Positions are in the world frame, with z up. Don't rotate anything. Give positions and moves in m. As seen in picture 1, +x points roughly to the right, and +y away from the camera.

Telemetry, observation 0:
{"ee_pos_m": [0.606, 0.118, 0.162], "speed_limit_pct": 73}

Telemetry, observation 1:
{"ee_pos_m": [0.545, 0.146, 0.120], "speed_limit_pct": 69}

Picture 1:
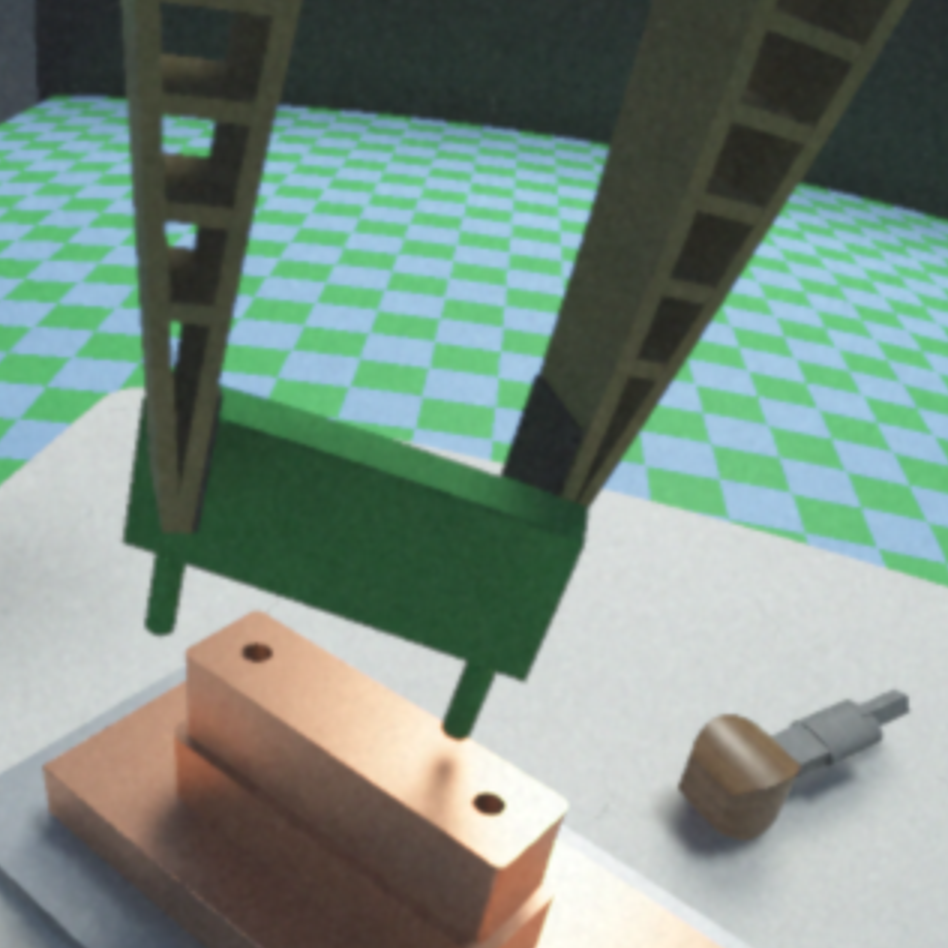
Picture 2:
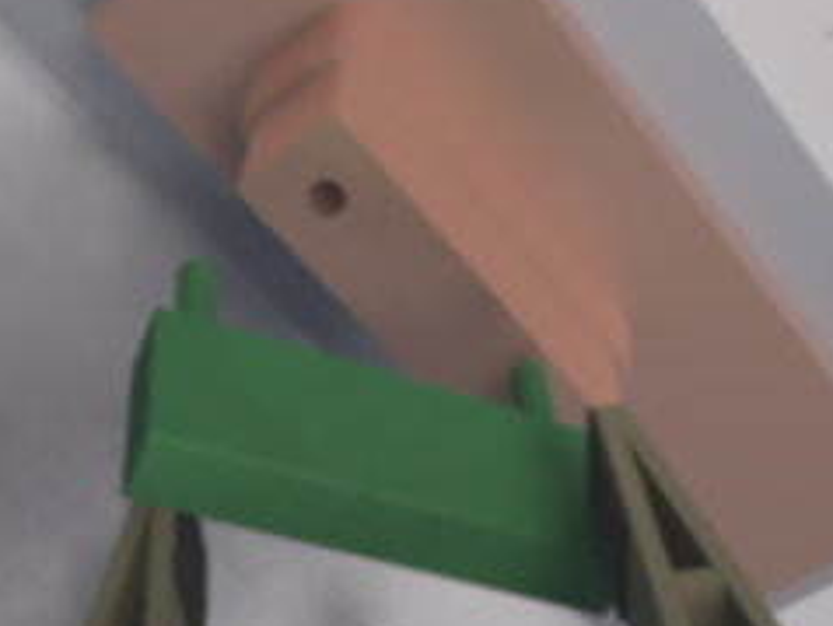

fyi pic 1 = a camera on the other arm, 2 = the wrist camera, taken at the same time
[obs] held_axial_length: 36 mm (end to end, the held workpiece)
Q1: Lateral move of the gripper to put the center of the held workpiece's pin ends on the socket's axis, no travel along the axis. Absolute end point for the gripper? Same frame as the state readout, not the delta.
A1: [0.554, 0.144, 0.120]
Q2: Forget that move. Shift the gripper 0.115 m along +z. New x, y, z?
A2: [0.545, 0.146, 0.235]
